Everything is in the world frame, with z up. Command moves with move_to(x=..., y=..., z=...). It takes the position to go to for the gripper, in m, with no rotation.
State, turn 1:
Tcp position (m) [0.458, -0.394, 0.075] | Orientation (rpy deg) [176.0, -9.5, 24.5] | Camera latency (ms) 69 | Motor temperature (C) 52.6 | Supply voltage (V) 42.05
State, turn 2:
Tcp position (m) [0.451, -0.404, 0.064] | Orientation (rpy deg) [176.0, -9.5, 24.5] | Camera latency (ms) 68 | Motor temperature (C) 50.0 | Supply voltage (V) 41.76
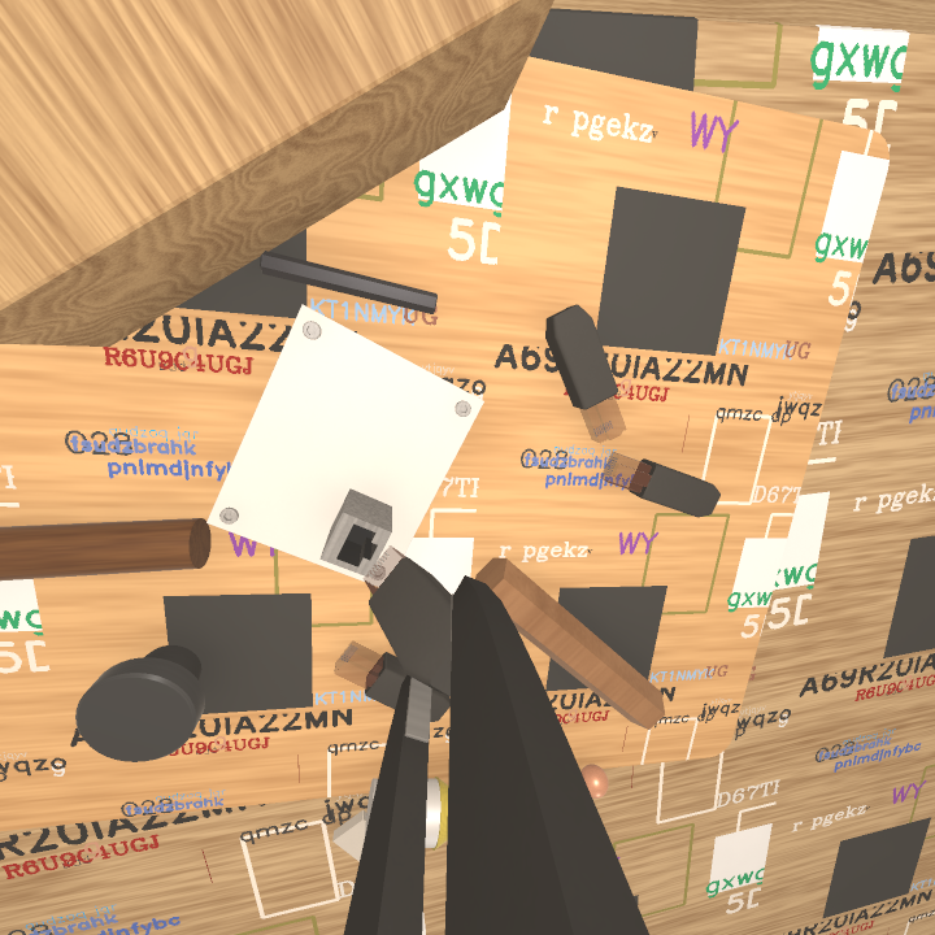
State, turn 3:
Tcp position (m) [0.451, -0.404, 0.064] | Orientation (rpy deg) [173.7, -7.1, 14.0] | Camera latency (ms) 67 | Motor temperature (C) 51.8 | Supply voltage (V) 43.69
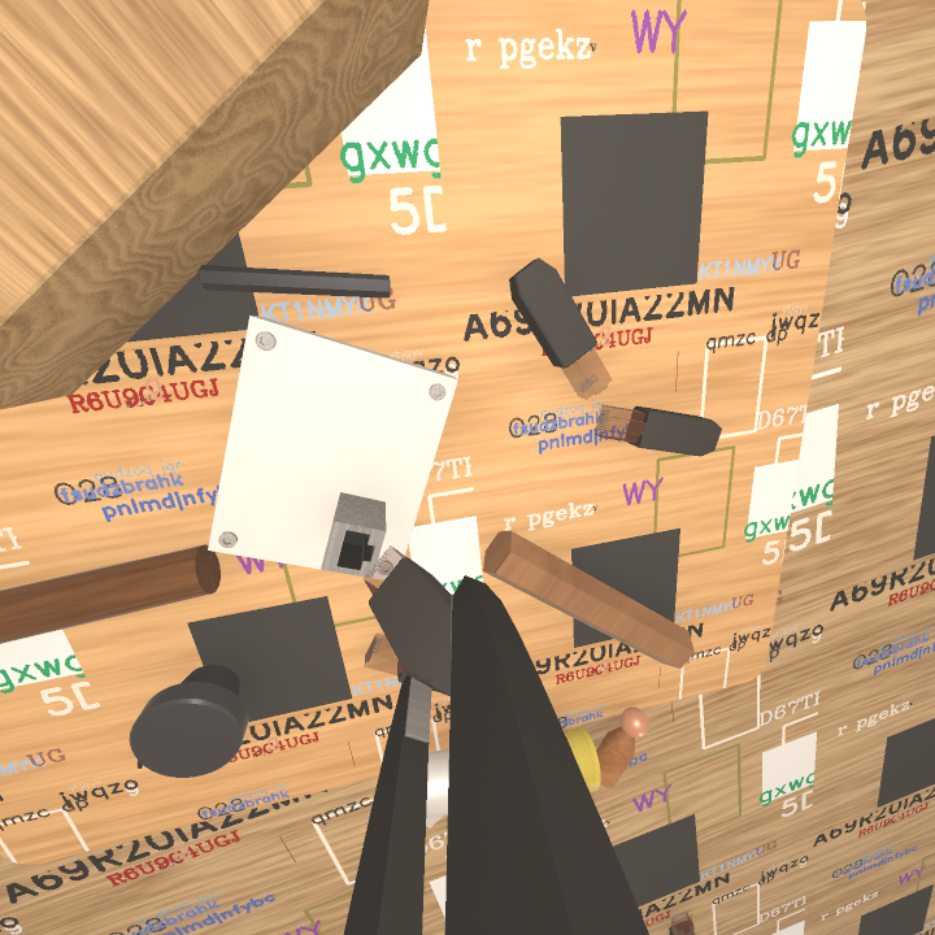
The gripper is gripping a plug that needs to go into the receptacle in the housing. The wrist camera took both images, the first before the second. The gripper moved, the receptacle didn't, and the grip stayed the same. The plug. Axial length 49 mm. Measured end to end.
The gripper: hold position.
move_to(x=0.451, y=-0.404, z=0.064)
